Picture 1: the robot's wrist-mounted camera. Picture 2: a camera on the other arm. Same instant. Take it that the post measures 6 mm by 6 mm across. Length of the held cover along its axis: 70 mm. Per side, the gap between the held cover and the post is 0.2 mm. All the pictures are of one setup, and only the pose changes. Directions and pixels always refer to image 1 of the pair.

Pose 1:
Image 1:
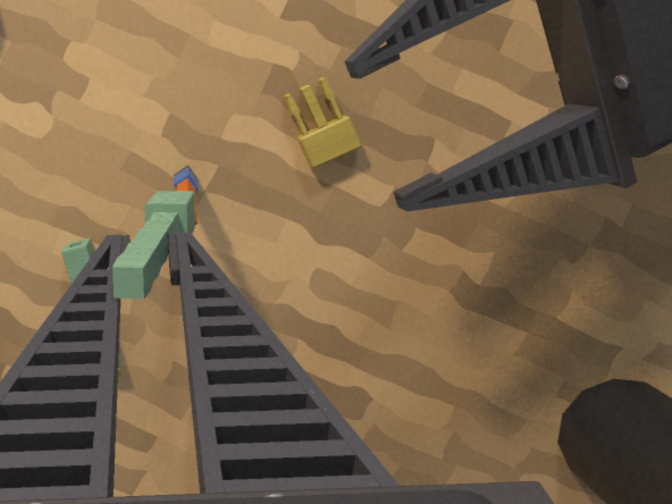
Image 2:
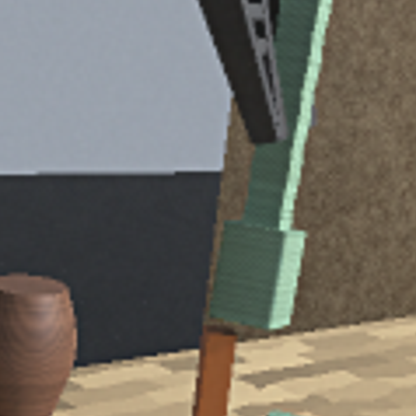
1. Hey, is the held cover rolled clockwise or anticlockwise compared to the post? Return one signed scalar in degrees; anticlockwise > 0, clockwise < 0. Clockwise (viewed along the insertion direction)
-33
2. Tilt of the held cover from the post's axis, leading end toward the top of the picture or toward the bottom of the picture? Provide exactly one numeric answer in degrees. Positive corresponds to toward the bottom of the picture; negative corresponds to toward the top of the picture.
0
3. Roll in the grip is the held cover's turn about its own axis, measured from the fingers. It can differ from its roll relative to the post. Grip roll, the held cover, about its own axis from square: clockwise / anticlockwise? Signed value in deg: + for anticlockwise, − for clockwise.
0
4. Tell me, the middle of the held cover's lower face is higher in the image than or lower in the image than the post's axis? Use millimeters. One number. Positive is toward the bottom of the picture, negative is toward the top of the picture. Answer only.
-4.6

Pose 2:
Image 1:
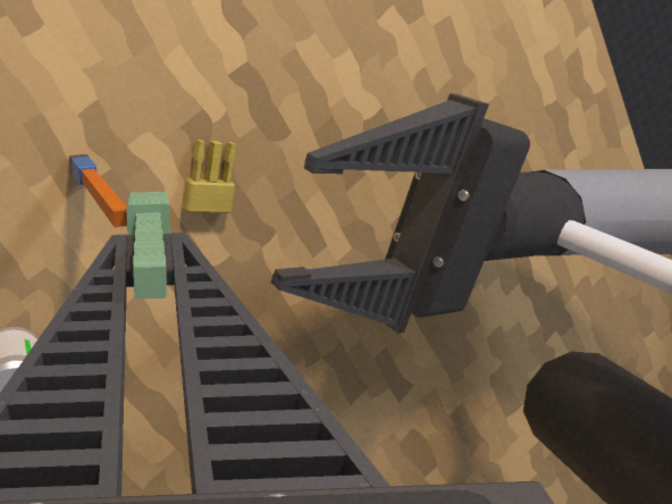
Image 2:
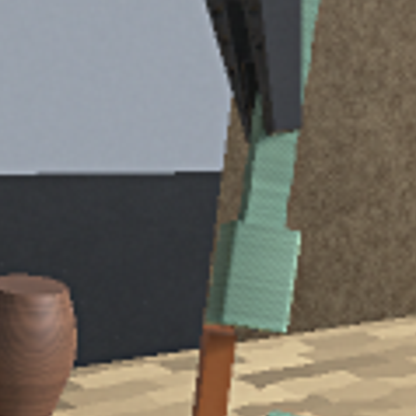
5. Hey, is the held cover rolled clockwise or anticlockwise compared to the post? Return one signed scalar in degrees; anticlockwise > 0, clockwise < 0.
-1
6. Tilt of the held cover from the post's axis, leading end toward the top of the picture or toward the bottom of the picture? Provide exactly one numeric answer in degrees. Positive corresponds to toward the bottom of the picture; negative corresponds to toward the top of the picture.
5
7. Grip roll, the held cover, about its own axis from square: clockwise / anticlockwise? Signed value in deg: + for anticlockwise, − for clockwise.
0
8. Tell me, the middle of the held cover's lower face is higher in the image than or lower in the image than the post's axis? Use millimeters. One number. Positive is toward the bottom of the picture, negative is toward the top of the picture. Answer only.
-3.2

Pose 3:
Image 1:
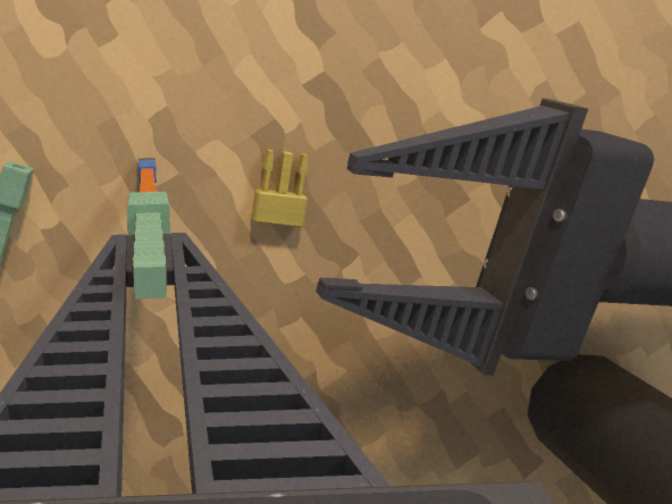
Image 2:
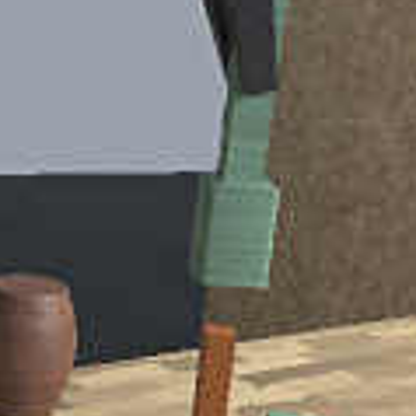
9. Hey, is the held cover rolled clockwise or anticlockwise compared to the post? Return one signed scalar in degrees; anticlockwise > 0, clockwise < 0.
0
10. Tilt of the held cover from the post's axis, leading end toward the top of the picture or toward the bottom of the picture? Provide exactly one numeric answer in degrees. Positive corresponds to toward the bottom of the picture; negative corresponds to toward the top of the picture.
0
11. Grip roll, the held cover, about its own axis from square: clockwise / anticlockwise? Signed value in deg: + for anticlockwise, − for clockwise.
0
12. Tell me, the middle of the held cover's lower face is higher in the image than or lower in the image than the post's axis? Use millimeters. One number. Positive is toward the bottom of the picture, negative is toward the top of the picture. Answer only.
0.0
